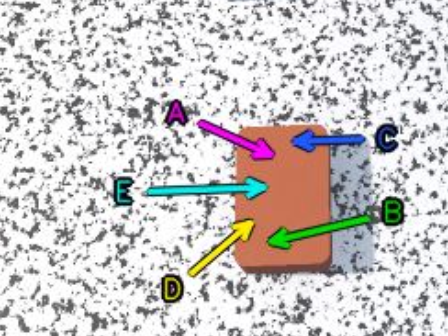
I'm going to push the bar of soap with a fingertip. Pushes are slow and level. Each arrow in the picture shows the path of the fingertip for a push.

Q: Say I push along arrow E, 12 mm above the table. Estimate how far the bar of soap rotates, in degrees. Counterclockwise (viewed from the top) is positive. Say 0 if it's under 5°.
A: -7
